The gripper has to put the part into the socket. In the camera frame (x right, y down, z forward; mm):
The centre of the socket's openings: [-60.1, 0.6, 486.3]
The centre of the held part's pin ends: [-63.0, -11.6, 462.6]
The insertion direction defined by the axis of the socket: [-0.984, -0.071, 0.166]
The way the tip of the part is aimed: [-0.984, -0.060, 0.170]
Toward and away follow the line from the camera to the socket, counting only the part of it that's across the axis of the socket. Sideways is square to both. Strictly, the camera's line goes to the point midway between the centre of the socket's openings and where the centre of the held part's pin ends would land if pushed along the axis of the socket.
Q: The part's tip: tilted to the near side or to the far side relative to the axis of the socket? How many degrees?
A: 0 degrees
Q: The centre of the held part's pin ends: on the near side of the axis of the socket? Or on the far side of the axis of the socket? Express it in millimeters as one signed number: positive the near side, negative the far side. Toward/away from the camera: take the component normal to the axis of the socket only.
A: 24.0
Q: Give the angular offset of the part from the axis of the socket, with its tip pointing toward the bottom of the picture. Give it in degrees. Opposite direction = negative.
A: 1
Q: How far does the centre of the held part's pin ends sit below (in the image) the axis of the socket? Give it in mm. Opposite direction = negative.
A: -11.9
